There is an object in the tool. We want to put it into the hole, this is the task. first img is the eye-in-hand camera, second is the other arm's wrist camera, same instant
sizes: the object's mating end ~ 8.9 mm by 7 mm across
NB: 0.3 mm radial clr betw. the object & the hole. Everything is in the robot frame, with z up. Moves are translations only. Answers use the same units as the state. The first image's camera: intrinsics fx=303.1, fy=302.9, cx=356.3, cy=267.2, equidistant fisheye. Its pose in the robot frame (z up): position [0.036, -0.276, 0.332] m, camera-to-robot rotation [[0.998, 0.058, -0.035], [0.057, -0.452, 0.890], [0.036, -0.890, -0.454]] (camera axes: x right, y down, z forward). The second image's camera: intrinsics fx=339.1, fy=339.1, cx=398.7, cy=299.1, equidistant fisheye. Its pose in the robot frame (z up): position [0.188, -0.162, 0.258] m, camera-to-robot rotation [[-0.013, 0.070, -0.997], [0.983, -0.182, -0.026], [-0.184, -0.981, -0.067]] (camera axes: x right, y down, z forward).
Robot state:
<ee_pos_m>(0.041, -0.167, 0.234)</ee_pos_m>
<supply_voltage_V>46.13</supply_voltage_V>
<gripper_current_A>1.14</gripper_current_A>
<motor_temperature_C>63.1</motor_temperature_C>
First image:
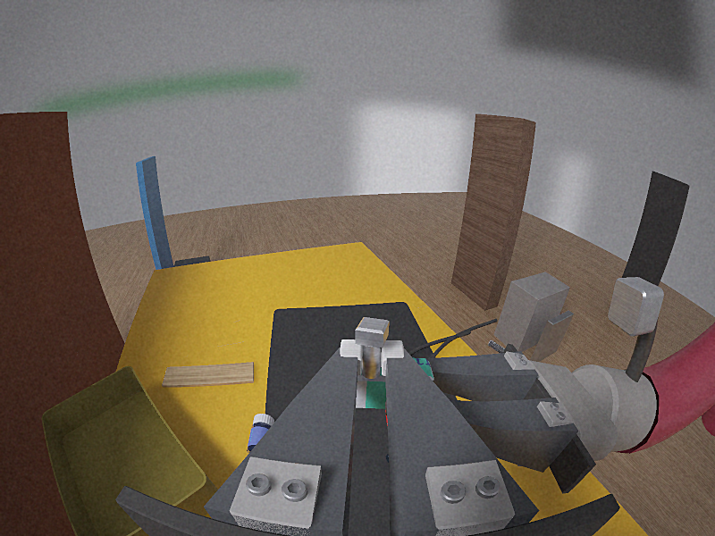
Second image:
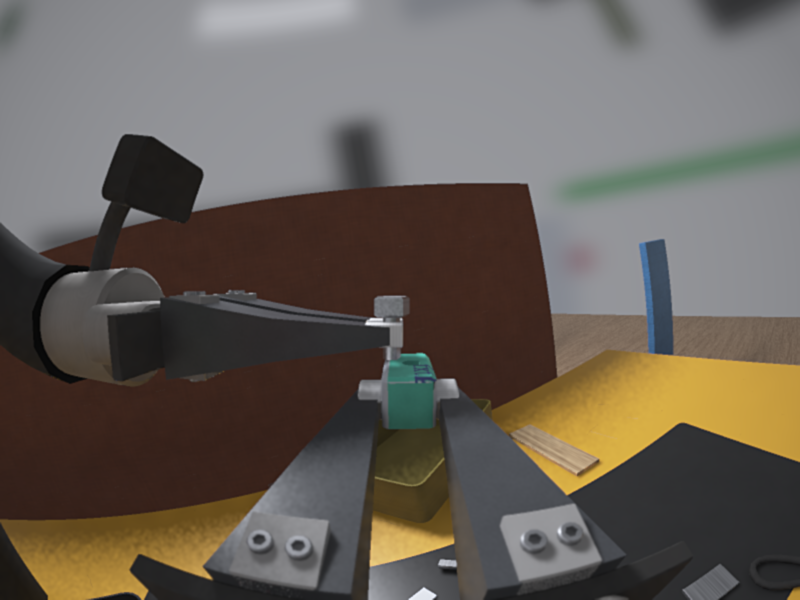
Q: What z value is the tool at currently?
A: 0.234
